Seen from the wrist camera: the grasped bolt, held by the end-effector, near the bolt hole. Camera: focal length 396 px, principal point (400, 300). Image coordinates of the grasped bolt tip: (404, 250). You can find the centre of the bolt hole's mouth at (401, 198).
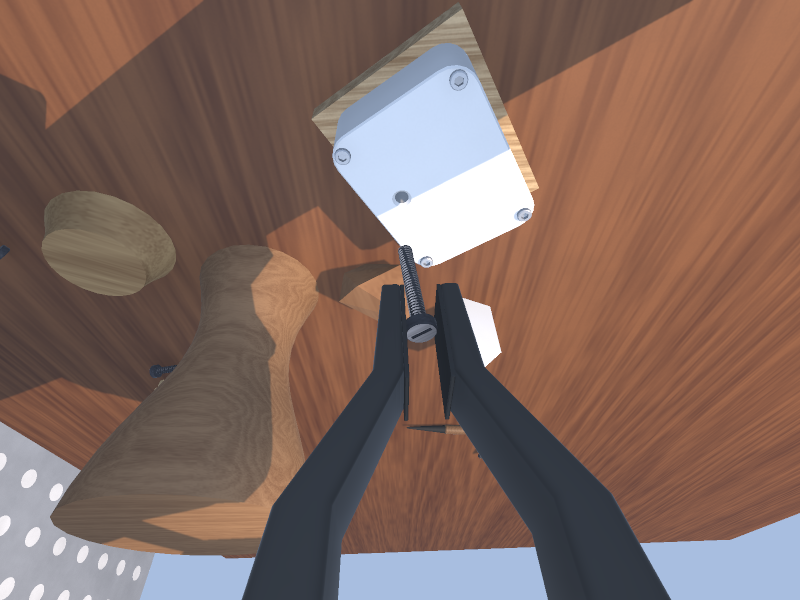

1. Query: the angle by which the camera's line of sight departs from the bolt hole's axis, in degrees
33 deg

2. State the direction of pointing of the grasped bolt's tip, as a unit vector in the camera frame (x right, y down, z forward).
[-0.12, -0.73, 0.67]

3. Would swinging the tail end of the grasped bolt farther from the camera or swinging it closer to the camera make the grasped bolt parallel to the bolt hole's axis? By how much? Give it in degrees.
0 deg

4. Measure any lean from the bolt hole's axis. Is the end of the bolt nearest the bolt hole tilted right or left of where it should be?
left

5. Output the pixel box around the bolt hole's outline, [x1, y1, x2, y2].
[395, 192, 408, 204]

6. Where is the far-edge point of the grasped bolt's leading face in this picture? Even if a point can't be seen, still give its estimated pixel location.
(405, 255)

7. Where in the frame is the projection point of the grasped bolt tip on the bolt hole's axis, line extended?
(404, 250)

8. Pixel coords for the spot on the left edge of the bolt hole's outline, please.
(395, 199)

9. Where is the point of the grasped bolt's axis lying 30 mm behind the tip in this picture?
(418, 316)

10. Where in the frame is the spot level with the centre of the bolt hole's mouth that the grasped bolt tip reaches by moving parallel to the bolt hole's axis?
(401, 198)
